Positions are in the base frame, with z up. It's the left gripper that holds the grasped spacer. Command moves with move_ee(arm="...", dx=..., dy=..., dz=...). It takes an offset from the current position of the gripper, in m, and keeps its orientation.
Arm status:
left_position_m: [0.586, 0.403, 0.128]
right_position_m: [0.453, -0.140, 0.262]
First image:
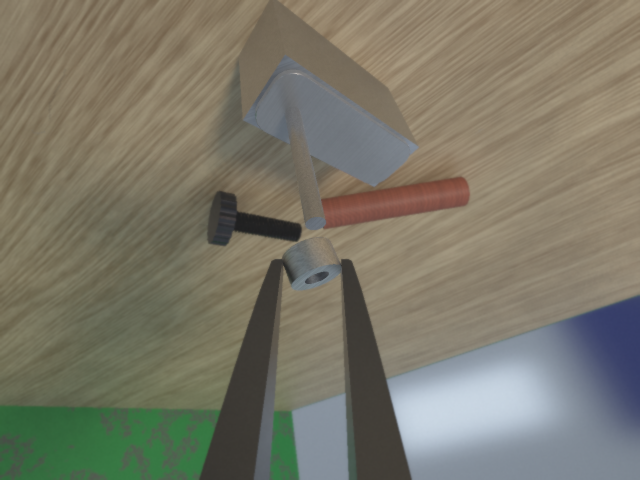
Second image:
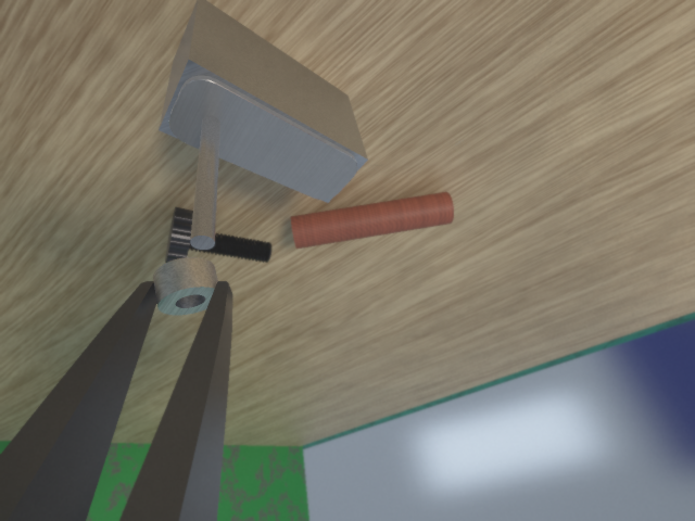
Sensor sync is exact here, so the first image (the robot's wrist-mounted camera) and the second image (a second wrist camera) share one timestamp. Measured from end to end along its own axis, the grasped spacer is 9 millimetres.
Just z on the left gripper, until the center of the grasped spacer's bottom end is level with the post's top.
move_ee(arm="left", dx=0.000, dy=0.000, dz=-0.009)
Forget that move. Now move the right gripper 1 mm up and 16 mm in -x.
move_ee(arm="right", dx=-0.016, dy=0.000, dz=0.001)
